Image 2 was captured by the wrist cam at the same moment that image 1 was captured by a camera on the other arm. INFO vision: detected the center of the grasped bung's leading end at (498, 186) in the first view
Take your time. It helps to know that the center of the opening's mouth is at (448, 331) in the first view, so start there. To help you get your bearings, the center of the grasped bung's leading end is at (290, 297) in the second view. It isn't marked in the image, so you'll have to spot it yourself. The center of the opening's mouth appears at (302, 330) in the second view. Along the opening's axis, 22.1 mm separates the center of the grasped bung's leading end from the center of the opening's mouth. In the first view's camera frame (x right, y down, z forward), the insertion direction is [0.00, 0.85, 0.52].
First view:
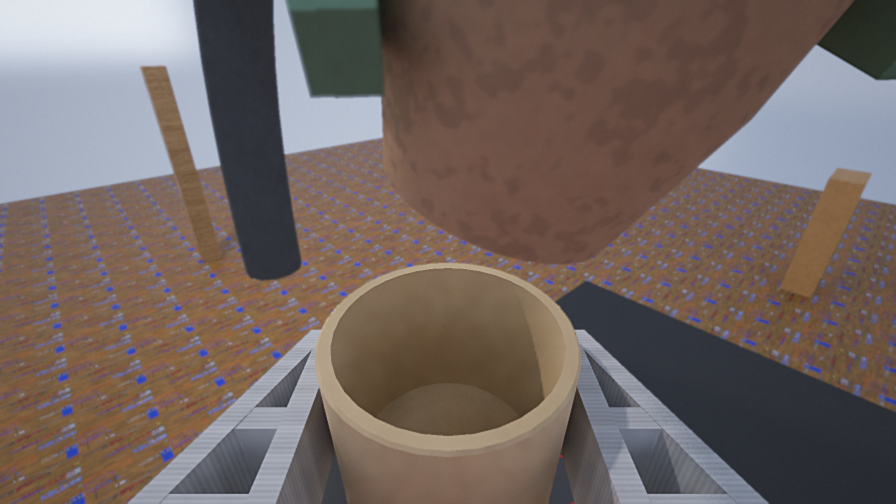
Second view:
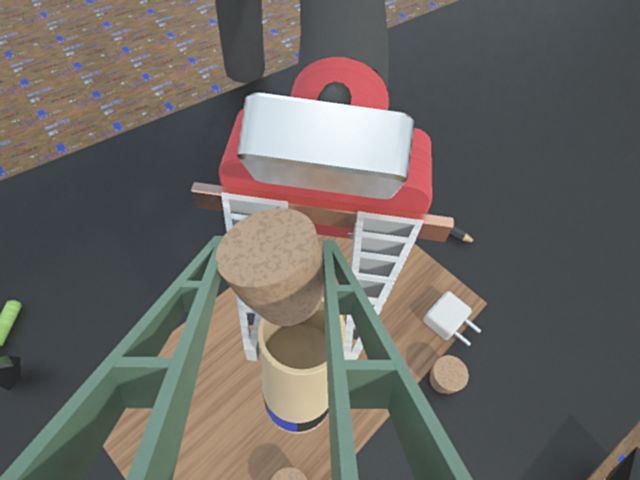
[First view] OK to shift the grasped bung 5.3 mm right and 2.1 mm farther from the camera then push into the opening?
Not yet. That move goes the wrong way. Swing the grasped bung's back end 17 deg left and 4 deg farther from the camera, pivoting on its leading end. Shift the grasped bung 5.3 mm left and 2.1 mm farther from the camera. Then slide it straight in.
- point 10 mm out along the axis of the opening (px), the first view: (448, 271)
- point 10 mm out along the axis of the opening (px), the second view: (303, 319)
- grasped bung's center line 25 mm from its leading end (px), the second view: (268, 251)
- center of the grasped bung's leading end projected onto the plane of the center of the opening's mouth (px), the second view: (290, 323)
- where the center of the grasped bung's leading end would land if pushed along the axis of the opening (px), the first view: (487, 345)
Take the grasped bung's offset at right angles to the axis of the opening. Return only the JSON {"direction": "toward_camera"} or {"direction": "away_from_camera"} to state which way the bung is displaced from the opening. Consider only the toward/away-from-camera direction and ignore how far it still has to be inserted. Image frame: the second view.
{"direction": "away_from_camera"}
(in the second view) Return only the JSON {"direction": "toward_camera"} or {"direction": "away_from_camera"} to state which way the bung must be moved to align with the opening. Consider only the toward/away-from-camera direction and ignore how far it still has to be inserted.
{"direction": "toward_camera"}
